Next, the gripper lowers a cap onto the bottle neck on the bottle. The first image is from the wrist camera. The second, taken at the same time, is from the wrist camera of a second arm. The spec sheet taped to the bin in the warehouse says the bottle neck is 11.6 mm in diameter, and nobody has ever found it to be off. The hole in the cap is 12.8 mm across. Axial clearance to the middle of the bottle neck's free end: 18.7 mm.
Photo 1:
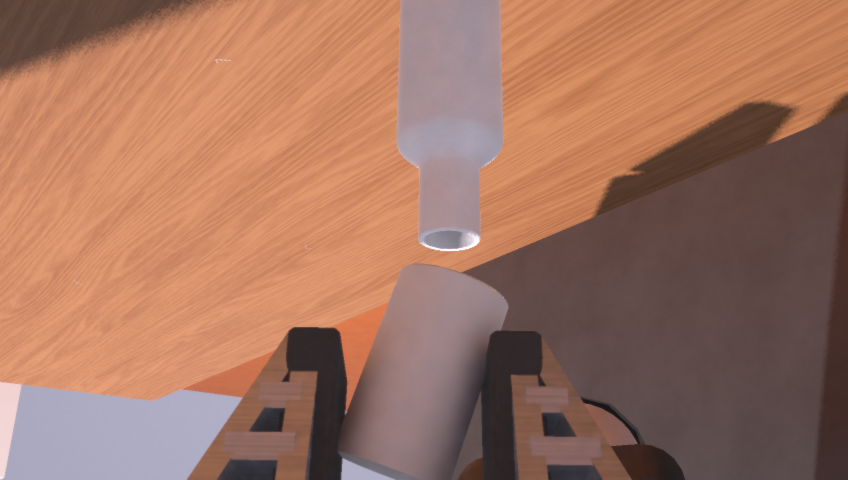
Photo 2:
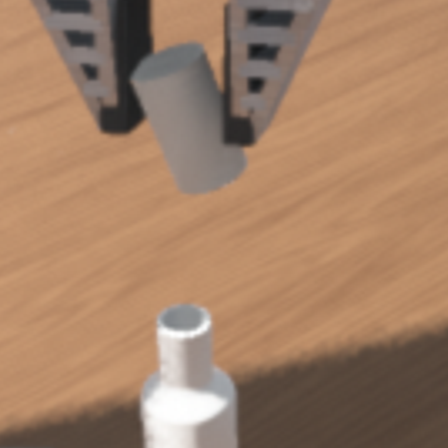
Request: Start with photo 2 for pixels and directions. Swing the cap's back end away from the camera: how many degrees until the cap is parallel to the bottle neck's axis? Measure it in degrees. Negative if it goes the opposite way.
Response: -4
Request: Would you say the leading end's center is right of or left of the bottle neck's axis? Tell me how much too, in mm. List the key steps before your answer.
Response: Leading end at (212, 174), bottle neck at (183, 319)
Gap along the axis ≈ 18.7 mm
Pushed straight on, it lands at (215, 246)
Its miss has a component of 35.3 px right
Scale that way ≈ 4.56 px/mm
Offset = 35.3 / 4.56 = 7.7 mm
Answer: 7.7 mm right
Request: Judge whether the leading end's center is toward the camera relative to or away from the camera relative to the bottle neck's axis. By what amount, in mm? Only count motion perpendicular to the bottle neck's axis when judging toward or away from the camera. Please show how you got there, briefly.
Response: Photo 2: leading end at (212, 174), bottle neck at (183, 319)
Photo 1: leading end at (454, 288), bottle neck at (449, 240)
Let g be the gap along the axis, d the offset away from photo 2's camera, and s the offset to the right in photo 2
s ≈ 7.7 mm
In photo 2 it looks 31.2 mm out along the axis: 0.81 g + 0.59 d - 0.01 s = 31.2
In photo 1 it looks 7.0 mm out along the axis: 0.93 g - 0.35 d - 0.09 s = 7.0
Solving: g = 18.6 mm, d = 27.5 mm
Answer: 27.5 mm away
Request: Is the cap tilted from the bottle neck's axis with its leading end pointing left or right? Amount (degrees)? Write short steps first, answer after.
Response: Leading end at (212, 174)
20 mm back along its center line: (180, 94)
If it were straight, that would be at (209, 91)
The difference has a component of 29.6 px left
At about 4.75 px/mm, that's 29.6 / 4.75 = 6.2 mm
Its back end leans asin(6.2 / 20) = 18° that way, so its leading end points right
Answer: 18° right
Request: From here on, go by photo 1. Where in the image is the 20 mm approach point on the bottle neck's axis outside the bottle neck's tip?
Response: (448, 345)
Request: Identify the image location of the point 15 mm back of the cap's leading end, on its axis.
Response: (420, 384)
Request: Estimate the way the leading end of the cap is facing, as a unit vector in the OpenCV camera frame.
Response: [0.33, -0.88, 0.33]
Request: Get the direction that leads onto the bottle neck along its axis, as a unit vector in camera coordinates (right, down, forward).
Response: [0.01, -0.93, 0.36]
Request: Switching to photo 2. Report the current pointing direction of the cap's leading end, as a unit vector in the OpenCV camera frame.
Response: [0.35, 0.79, 0.51]
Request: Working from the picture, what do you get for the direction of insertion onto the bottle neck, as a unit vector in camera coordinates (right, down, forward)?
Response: [0.04, 0.80, 0.59]
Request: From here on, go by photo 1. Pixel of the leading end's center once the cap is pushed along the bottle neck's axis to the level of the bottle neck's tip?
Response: (455, 172)
